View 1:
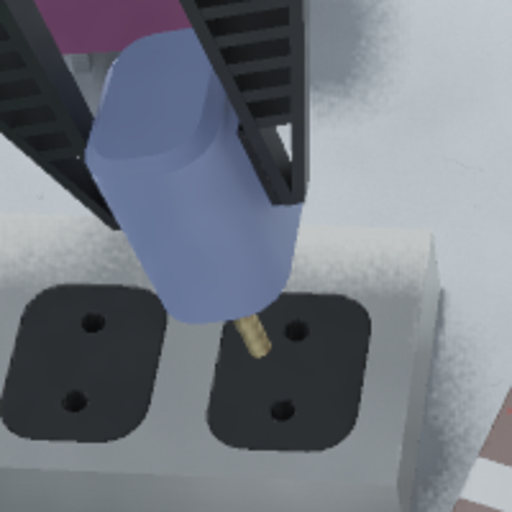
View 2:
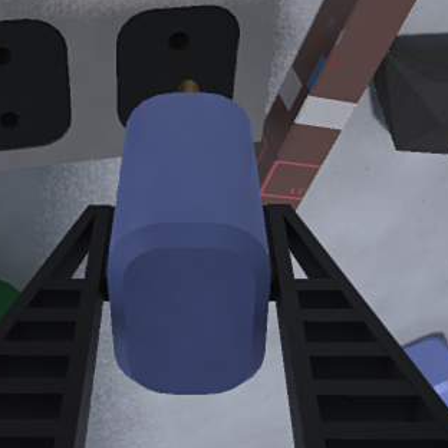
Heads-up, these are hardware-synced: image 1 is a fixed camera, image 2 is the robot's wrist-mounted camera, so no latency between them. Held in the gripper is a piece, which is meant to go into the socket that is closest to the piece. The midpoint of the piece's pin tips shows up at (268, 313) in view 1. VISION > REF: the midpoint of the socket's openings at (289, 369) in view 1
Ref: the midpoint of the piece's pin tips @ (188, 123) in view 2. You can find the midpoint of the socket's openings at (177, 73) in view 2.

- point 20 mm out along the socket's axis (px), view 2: (195, 123)

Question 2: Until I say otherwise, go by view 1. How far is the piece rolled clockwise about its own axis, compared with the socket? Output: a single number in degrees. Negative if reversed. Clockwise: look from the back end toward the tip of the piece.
-2

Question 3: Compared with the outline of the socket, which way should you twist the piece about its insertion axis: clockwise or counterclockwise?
Twist it clockwise.
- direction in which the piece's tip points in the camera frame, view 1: [0.25, 0.71, 0.66]
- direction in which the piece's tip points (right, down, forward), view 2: [0.02, -0.54, 0.84]
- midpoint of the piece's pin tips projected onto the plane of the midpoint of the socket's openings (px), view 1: (281, 369)

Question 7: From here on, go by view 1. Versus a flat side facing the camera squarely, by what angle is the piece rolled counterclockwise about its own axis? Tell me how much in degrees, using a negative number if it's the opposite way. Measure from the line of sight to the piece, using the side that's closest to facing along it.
-28

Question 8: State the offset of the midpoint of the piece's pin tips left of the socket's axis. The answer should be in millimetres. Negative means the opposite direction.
+1.5

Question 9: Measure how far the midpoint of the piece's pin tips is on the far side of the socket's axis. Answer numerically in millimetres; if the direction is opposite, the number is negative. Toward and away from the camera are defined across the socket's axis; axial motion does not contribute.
+0.6
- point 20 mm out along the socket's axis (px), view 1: (276, 314)
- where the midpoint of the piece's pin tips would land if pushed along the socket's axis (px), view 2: (171, 74)
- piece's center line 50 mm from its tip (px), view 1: (177, 135)
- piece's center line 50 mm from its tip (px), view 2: (189, 277)

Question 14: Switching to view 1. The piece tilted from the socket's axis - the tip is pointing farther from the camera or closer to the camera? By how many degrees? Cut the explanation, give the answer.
closer, 11°

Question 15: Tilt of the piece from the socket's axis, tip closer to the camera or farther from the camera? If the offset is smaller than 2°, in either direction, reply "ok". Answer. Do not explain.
closer

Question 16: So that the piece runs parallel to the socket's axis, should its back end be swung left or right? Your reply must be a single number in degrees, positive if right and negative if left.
+10
